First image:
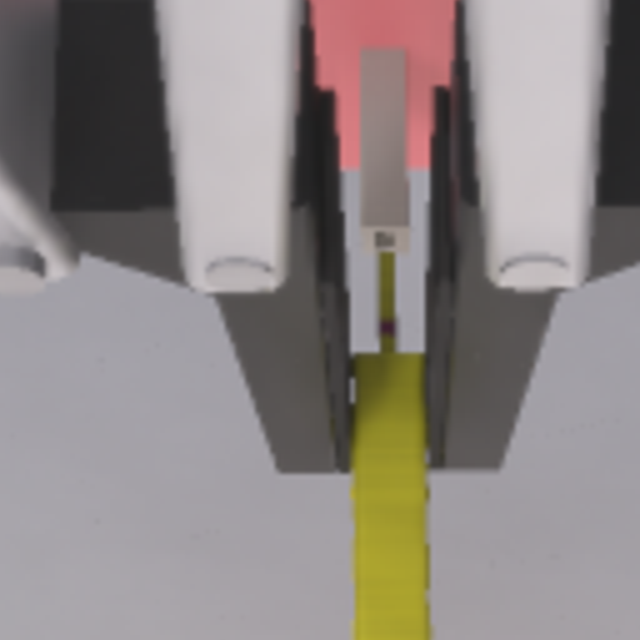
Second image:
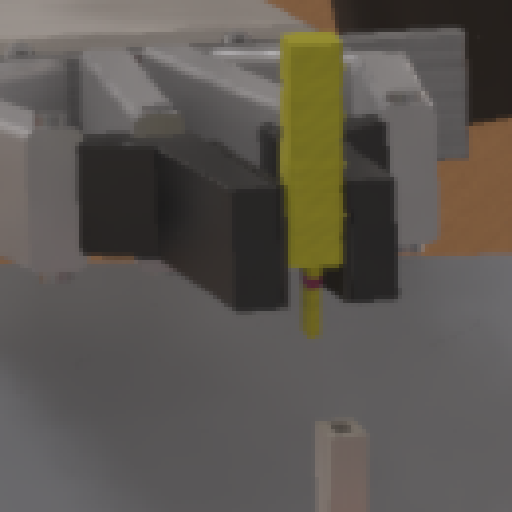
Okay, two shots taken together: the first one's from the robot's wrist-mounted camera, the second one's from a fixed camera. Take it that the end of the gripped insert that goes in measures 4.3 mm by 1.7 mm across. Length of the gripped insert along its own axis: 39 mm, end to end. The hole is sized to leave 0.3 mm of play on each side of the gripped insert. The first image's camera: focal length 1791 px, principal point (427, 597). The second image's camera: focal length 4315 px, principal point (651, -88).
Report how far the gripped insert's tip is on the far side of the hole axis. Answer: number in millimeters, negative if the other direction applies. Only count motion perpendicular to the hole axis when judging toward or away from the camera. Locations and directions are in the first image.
-16.2
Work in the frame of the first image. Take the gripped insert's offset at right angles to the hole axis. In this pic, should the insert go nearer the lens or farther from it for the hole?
Farther
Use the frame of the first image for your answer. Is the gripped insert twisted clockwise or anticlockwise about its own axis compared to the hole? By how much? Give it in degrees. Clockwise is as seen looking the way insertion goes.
Unclear from this view: somewhere between 43° clockwise and 8° anticlockwise. I'd look again from closer, or from another side.
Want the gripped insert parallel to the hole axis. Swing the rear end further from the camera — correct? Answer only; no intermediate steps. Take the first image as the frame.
No
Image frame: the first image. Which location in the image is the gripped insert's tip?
(386, 257)
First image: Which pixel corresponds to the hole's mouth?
(385, 240)
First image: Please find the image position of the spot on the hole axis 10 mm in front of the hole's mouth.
(386, 332)
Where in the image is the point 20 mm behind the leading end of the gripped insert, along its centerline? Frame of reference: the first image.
(389, 465)
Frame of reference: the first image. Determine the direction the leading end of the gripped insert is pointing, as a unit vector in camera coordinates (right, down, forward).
[-0.02, -0.99, 0.11]
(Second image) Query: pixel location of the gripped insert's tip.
(311, 333)
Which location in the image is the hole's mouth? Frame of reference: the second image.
(341, 428)
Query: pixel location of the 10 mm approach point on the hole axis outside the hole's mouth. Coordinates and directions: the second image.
(340, 350)
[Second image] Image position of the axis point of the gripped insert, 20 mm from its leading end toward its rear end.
(311, 183)
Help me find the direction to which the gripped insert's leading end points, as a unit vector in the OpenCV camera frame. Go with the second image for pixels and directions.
[-0.02, 0.97, 0.22]
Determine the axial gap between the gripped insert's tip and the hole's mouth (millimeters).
8.1
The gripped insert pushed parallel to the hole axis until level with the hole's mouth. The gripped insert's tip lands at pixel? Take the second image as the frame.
(312, 395)
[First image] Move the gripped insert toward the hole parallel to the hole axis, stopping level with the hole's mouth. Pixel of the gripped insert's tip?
(385, 176)
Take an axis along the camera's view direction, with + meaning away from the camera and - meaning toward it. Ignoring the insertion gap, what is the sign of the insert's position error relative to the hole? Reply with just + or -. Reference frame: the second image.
+
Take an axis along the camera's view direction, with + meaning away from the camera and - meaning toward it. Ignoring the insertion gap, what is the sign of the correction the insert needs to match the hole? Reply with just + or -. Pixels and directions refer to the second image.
-
